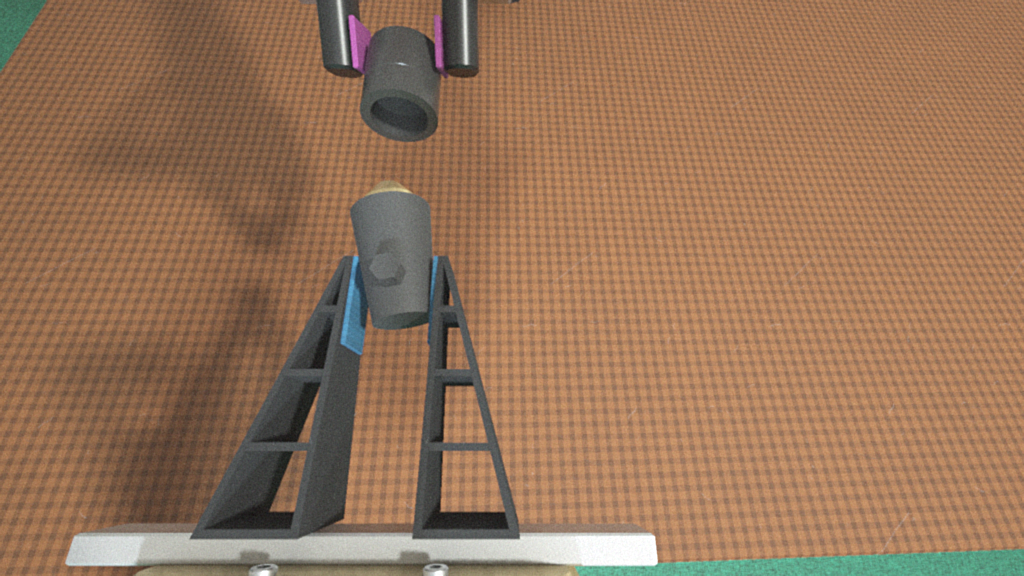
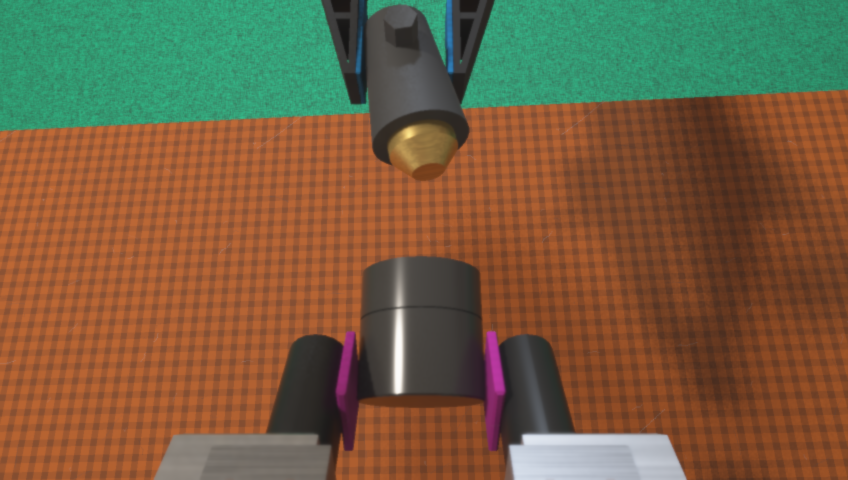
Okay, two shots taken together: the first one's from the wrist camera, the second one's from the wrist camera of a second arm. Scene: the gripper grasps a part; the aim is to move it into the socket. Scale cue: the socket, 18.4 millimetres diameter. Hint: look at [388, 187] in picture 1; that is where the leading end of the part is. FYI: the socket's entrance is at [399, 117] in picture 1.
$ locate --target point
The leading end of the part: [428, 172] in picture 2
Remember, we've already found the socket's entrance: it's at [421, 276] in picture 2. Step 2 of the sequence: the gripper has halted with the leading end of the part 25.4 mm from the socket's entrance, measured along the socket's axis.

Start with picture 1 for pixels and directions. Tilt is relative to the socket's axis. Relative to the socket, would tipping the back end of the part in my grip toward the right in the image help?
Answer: No
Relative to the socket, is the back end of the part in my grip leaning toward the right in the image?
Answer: Yes
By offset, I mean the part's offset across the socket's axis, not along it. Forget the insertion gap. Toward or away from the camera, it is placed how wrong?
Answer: Too far away from the camera
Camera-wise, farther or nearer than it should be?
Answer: Farther
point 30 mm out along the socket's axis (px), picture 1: [391, 199]
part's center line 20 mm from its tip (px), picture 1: [395, 246]
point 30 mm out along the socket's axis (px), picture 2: [421, 153]
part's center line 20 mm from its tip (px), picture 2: [412, 101]
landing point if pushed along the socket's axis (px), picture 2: [428, 277]
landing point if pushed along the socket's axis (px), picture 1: [395, 119]
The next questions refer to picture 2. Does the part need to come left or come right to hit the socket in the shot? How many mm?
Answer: Left, 2 mm
